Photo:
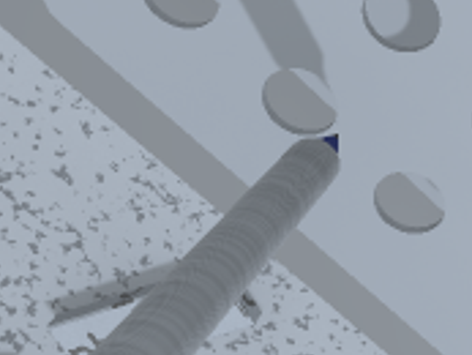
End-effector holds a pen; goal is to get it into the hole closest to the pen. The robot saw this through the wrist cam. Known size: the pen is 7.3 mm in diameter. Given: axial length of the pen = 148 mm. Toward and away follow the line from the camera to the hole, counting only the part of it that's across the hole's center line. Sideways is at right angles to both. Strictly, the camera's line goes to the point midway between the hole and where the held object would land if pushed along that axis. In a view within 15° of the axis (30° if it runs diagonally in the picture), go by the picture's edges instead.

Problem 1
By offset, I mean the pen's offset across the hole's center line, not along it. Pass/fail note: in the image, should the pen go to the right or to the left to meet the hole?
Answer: To the left
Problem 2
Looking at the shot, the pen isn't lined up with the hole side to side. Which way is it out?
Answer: Right
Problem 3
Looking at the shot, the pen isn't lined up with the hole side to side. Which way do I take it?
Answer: Left
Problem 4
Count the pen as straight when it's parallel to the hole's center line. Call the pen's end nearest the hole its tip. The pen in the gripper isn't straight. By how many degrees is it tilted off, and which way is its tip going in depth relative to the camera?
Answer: 12°, tip away from the camera
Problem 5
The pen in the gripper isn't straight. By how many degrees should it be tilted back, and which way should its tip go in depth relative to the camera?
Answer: 12°, tip toward the camera
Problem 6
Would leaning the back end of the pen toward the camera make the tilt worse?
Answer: Yes
